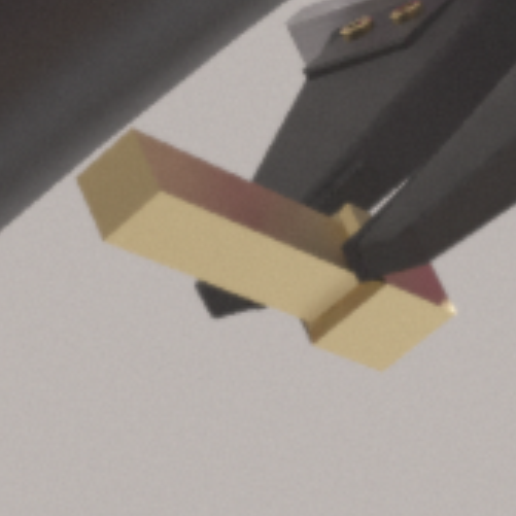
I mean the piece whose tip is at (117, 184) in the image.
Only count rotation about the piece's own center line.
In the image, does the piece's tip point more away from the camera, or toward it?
toward
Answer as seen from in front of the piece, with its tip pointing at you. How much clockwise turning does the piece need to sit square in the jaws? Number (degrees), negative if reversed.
+27
